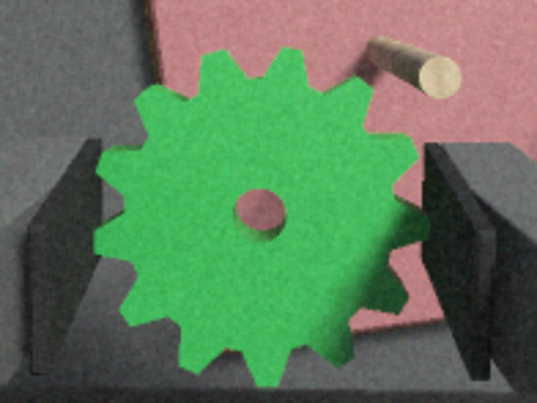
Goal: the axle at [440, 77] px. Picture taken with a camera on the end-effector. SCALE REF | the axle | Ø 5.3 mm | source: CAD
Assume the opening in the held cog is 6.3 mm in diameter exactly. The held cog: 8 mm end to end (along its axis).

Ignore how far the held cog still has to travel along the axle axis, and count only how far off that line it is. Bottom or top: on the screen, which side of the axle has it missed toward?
bottom
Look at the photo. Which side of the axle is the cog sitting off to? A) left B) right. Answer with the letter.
A
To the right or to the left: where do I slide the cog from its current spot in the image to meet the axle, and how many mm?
To the right, 22 mm
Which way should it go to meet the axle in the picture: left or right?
Right
